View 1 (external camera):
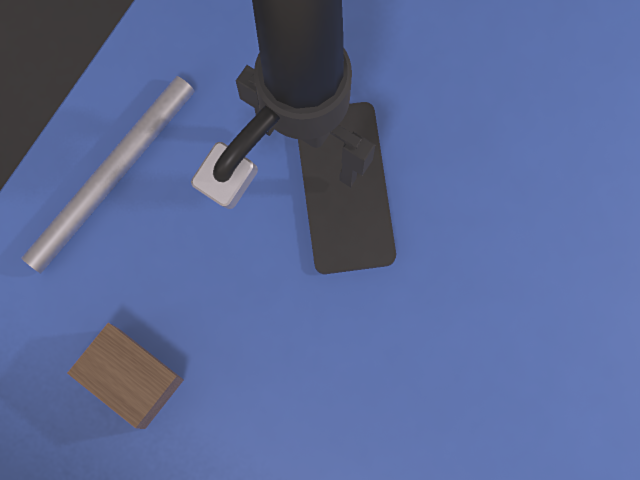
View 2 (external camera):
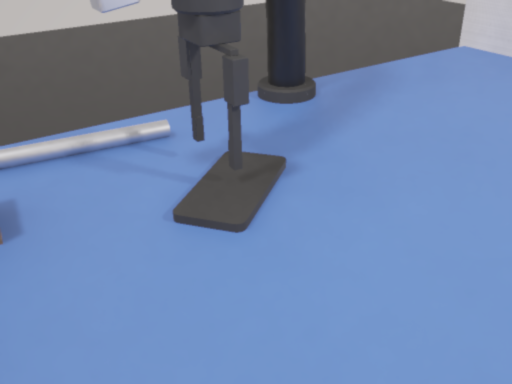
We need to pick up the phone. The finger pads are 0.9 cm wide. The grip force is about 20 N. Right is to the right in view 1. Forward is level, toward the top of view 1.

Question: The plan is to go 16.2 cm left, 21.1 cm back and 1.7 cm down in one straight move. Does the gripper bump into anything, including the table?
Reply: Yes.
